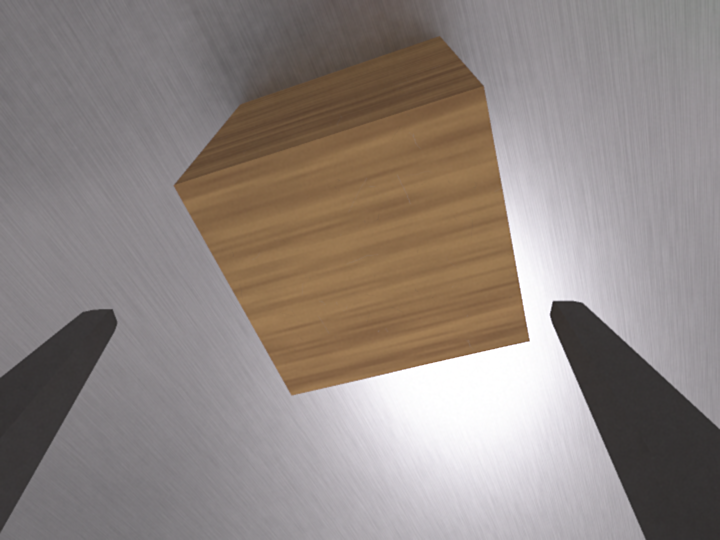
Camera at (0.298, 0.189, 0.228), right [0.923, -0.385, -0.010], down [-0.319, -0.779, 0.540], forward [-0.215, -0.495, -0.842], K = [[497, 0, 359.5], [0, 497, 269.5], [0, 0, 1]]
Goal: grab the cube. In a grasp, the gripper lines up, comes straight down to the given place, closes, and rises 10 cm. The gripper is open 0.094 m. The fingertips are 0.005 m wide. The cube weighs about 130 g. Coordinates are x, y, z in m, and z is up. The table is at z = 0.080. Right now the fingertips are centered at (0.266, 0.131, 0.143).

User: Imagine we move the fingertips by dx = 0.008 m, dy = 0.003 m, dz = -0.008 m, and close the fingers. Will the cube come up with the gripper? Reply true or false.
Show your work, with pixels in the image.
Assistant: Open fingertips: (149, 272) and (571, 263)
Their height above the table: 0.055 m
Way in: clear.
The fingers overlap it by 0.005 m from their tips.
Width at the pads: 0.062 m
Once gripped, the pads press on it about 15° from head-on.
Weight: about 130 g
Center of mass: (368, 209), 0.004 m horizontally from the middle of where it's gripped
The pads can hold that.
Answer: true
